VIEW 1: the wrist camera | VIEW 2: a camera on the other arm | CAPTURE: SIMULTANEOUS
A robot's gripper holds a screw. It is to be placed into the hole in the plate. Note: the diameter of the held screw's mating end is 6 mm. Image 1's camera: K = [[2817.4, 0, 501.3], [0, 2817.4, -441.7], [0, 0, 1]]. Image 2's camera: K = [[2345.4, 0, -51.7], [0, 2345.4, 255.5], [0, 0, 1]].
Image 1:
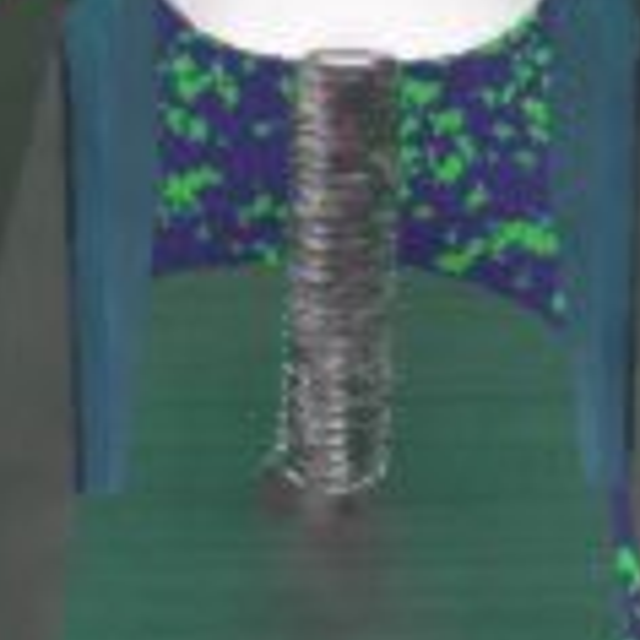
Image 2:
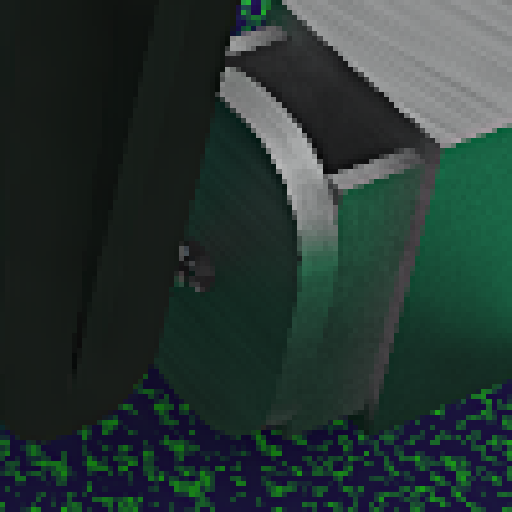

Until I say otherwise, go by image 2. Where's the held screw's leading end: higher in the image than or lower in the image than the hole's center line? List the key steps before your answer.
Tip at [182, 262], hole at [197, 265]
Gap along the axis ≈ 1.6 mm
Pushed straight in, it lands at [193, 258]
Its miss has a component of 8.4 px toward the top of the picture
Scale that way ≈ 7.96 px/mm
Offset = 8.4 / 7.96 = 1.1 mm
Answer: Higher
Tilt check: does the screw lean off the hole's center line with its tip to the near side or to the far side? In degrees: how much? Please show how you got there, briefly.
Tip at [182, 262]
10 mm back along its center line: [115, 284]
If it were straight, that would be at [116, 285]
The difference has a component of 0.8 px to the far side
At about 3.78 px/mm, that's 0.8 / 3.78 = 0.2 mm
Its back end leans asin(0.2 / 10) = 1° that way, so its tip points to the near side
Answer: 1° to the near side
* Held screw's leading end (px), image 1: [333, 462]
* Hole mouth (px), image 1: [316, 482]
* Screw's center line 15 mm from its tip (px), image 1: [342, 217]
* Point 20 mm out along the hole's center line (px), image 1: [314, 154]
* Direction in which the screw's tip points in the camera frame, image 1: [-0.05, 0.95, 0.30]
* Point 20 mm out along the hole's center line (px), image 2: [62, 314]
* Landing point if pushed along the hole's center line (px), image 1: [333, 487]
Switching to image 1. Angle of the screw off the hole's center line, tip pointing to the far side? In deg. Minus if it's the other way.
0
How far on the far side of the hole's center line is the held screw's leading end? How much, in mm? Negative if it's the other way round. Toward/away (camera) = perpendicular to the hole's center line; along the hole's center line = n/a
-0.5
